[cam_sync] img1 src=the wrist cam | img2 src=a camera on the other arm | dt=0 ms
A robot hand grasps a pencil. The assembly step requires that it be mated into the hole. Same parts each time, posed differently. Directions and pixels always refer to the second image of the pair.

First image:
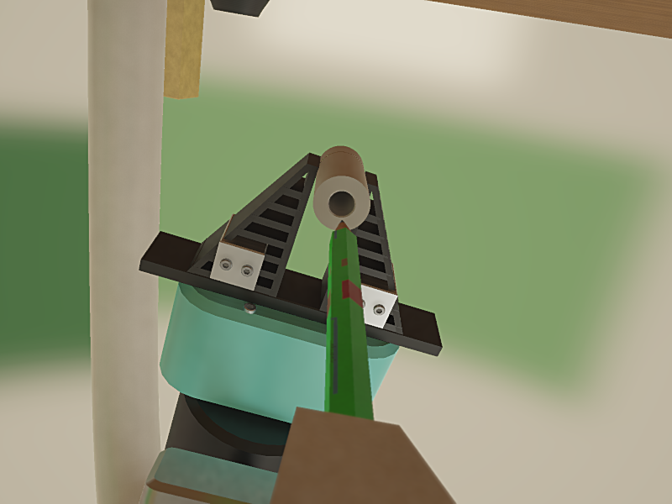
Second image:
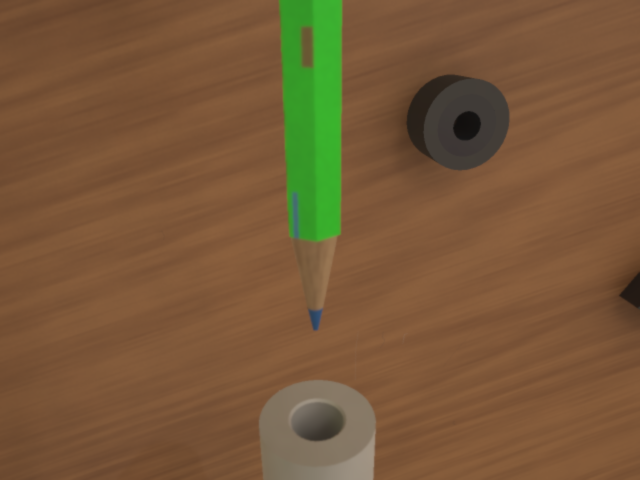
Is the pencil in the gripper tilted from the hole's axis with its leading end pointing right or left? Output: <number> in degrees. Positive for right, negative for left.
0
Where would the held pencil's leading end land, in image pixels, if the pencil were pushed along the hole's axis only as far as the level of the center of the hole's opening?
[317, 418]
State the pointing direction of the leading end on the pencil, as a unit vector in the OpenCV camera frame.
[0.01, 0.91, 0.40]

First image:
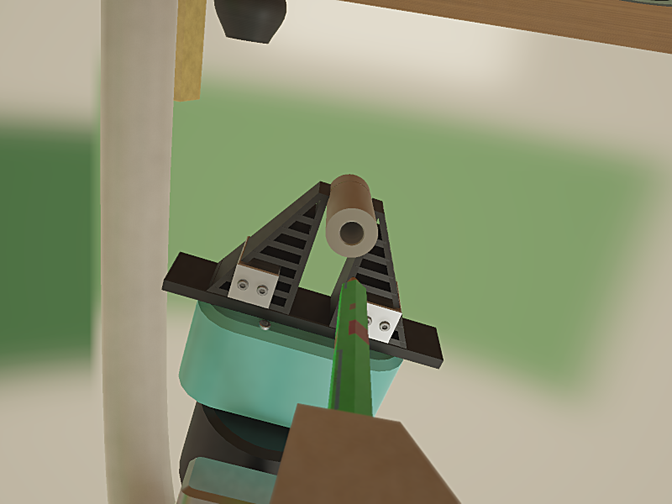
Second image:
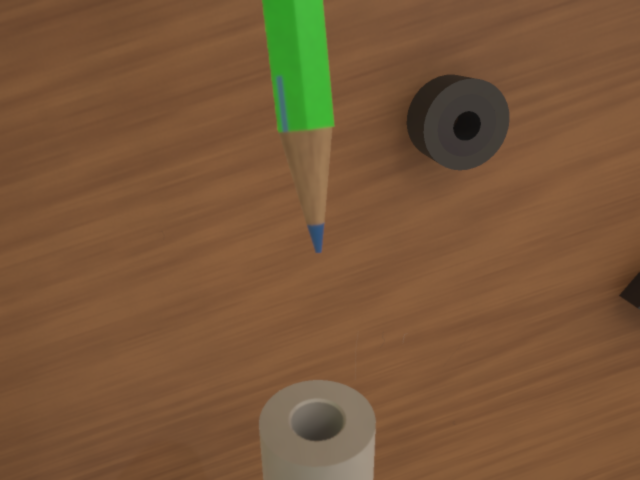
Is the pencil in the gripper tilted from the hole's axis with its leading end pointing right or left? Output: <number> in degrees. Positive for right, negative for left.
5
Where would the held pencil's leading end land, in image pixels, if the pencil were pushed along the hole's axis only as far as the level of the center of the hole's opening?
[321, 432]
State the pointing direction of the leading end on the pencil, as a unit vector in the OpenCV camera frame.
[0.10, 0.96, 0.26]
